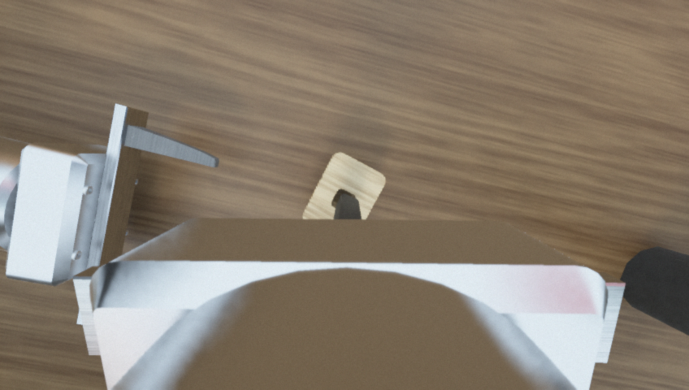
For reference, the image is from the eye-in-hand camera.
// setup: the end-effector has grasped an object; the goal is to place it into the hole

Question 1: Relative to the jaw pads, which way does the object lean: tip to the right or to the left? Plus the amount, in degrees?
0 degrees

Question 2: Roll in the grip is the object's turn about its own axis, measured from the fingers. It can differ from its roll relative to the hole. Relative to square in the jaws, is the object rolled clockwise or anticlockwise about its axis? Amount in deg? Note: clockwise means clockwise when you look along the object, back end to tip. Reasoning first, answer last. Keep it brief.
Across its tip, its midline runs from [338, 201] to [356, 209]
Square in the fingers, that would run from [337, 205] to [357, 205]
So it's rolled about 24° clockwise
Answer: clockwise, 24 degrees

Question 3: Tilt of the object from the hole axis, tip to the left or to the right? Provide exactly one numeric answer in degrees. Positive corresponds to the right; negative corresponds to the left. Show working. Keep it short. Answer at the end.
Tip at [347, 205]
20 mm back along its center line: [347, 214]
If it were straight, that would be at [349, 211]
The difference has a component of 2.4 px to the left
At about 1.91 px/mm, that's 2.4 / 1.91 = 1.3 mm
Its back end leans asin(1.3 / 20) = 4° that way, so its tip points to the right
Answer: 4

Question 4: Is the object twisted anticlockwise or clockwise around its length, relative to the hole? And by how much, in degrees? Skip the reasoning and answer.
anticlockwise, 3 degrees

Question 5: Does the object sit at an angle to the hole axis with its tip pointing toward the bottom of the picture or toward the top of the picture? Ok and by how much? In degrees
up, 4 degrees

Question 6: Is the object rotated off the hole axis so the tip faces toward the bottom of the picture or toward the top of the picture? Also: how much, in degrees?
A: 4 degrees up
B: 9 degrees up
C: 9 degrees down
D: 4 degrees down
A

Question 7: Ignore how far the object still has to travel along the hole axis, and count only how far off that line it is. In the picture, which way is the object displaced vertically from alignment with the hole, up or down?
Down
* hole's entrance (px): [343, 201]
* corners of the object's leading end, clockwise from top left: [342, 192], [360, 200], [351, 217], [334, 209]
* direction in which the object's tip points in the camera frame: [0.01, -0.21, 0.98]

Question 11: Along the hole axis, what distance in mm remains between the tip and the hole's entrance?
Hard to tell when looking along the axis: about 0 to 13 mm. A side view would help.
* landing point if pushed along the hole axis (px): [346, 203]
